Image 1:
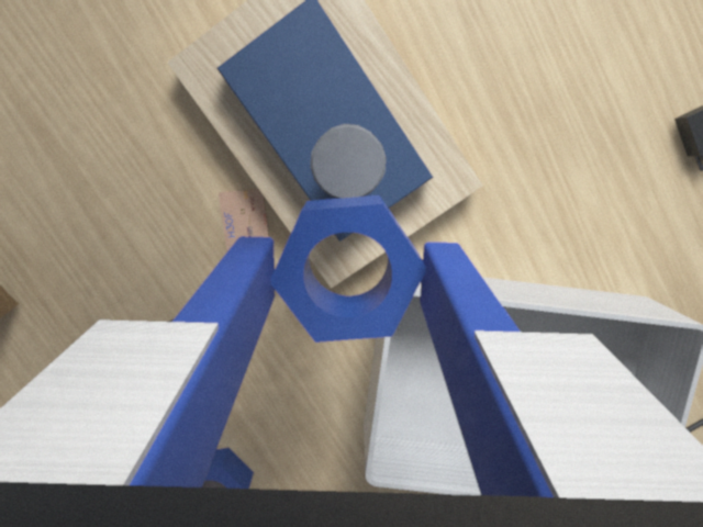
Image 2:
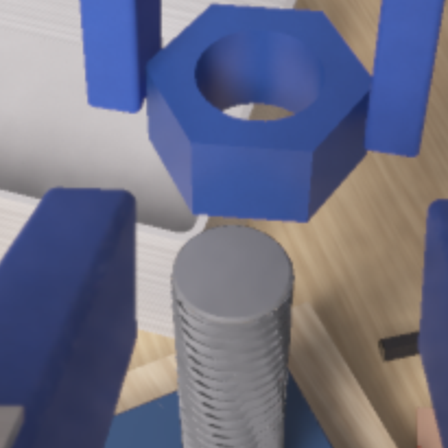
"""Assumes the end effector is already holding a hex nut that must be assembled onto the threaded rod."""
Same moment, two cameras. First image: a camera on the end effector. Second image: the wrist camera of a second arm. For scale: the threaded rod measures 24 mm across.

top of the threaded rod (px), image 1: [348, 163]
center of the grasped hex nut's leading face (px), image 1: [348, 258]
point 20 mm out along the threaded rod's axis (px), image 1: [347, 165]
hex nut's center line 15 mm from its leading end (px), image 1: [348, 270]
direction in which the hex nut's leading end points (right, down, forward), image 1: [0.00, -0.24, 0.97]
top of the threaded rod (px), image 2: [232, 270]
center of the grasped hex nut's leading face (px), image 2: [257, 147]
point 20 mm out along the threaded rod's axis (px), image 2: [232, 204]
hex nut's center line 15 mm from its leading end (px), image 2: [259, 94]
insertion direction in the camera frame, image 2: [-0.03, 0.60, 0.80]
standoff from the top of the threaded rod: 2.2 mm
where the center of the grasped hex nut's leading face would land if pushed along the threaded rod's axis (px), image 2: [257, 154]
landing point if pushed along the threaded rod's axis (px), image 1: [348, 256]
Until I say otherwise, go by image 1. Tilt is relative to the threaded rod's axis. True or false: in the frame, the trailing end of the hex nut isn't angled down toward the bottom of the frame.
False
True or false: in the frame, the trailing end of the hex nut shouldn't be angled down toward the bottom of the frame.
True
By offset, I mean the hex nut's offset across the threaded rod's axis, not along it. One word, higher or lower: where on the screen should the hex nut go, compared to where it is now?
higher
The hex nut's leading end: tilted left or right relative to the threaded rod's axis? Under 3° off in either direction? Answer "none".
none
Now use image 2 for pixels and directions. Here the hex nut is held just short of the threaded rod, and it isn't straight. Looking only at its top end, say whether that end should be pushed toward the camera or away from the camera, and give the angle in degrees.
Toward the camera, 2°
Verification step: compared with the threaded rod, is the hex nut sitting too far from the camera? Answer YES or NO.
YES
